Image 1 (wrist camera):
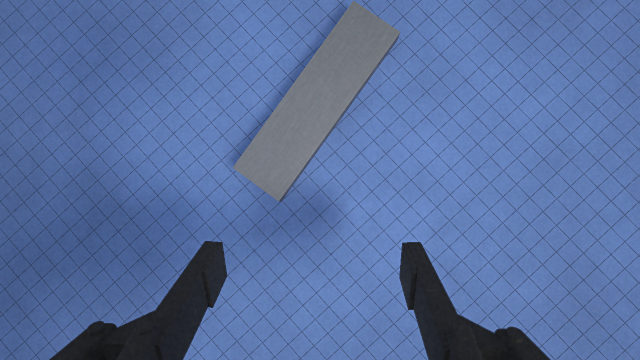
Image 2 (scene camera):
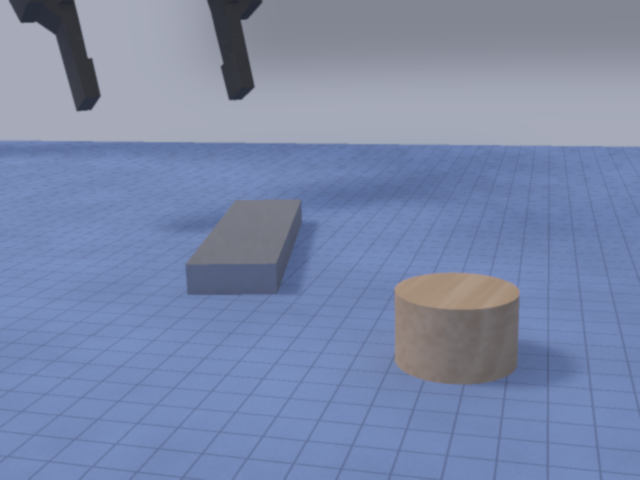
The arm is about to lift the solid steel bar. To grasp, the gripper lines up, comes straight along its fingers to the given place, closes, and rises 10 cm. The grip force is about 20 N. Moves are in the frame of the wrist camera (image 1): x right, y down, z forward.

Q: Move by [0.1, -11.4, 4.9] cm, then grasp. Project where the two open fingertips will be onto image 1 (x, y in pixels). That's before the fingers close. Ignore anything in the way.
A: [248, 46] and [381, 44]

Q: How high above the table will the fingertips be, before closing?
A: 2.3 cm

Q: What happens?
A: The fingers miss it, and close on air.
